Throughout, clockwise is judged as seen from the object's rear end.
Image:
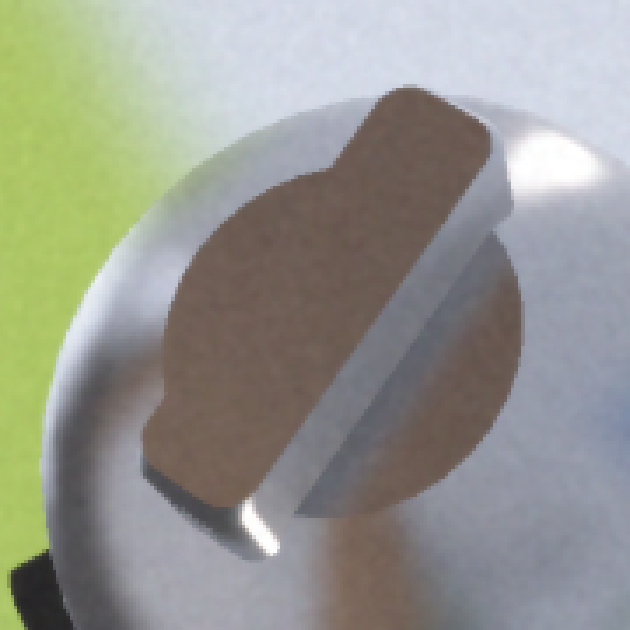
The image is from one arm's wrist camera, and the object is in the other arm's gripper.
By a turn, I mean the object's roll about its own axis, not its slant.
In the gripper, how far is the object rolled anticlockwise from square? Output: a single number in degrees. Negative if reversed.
-27
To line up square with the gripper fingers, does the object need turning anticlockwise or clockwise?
anticlockwise
